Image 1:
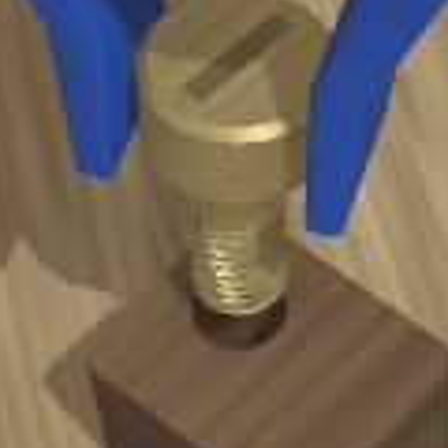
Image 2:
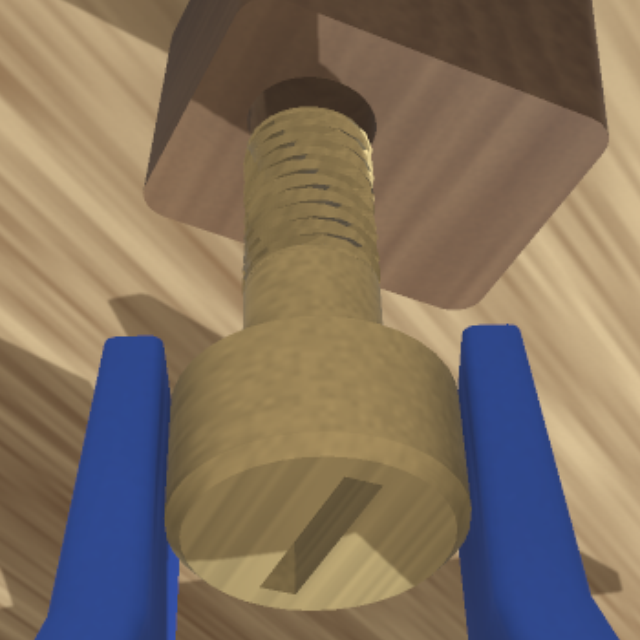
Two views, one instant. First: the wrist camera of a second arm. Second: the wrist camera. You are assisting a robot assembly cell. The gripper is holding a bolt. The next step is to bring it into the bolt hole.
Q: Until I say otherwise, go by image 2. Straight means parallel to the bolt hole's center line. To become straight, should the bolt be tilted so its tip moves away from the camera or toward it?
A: It should be tilted so its tip moves toward the camera.

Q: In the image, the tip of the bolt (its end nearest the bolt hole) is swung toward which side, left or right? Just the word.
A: left

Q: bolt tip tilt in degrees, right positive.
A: -4

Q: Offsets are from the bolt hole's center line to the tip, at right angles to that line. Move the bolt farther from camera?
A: Yes

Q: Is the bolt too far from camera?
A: No

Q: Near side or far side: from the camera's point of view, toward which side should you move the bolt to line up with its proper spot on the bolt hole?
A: Far side
